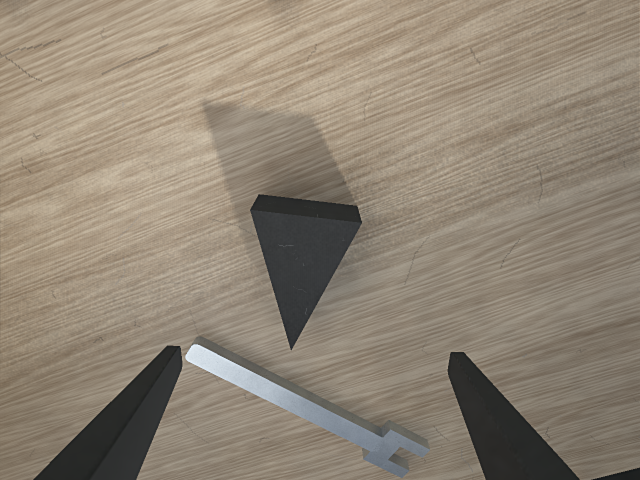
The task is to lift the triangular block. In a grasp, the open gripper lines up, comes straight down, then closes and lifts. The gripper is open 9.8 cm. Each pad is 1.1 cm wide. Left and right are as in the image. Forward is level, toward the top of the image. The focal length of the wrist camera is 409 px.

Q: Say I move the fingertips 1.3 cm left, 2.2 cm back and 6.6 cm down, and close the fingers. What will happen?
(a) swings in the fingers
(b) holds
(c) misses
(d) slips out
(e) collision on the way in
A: b

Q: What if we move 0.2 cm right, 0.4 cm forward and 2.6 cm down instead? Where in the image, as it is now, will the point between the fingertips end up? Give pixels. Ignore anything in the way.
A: (321, 313)

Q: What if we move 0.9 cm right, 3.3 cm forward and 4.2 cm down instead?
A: (337, 235)
